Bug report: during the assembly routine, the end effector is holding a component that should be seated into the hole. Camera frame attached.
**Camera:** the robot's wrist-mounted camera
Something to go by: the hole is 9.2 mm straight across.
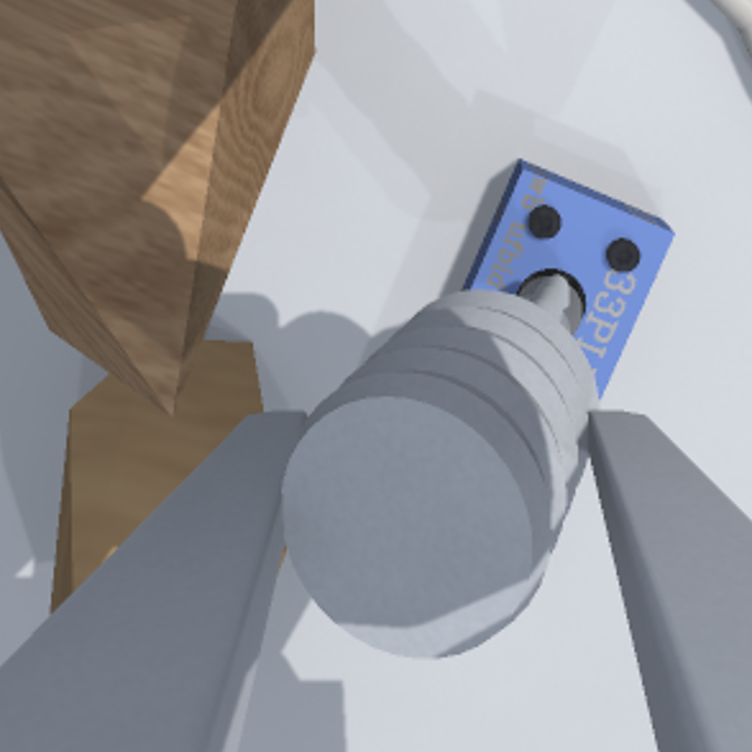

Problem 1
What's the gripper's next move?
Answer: Swing the component's rear end 16° to the right and 6° further from the camera, pivoting on its tip. Then slide it straight in.
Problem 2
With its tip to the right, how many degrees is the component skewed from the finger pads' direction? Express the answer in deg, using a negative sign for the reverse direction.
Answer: +17
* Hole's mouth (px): (550, 303)
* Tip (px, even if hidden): (551, 306)
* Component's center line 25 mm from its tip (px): (508, 370)
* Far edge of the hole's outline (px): (560, 334)
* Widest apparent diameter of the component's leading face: 57 px
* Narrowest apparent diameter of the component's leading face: 52 px
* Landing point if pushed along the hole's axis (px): (550, 303)
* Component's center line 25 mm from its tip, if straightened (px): (573, 376)
